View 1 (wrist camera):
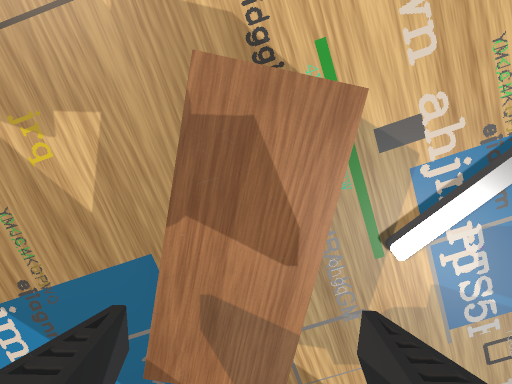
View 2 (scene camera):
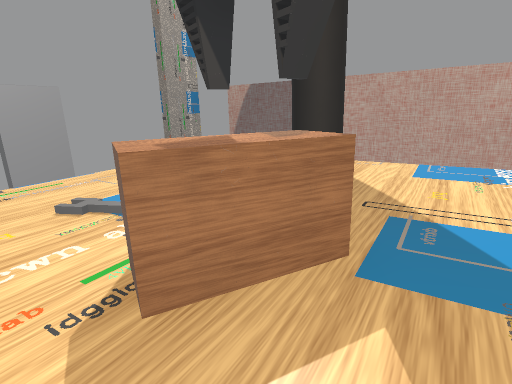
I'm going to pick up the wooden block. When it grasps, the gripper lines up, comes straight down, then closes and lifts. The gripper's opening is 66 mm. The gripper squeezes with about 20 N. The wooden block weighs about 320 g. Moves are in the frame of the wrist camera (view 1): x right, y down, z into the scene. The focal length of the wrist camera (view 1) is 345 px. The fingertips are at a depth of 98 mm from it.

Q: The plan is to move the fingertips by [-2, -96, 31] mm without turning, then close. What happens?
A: It slips out as the fingers close.

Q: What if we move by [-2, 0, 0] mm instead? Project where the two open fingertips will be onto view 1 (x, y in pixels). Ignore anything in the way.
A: [119, 327] and [351, 332]

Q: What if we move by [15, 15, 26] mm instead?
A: [196, 340] and [378, 344]
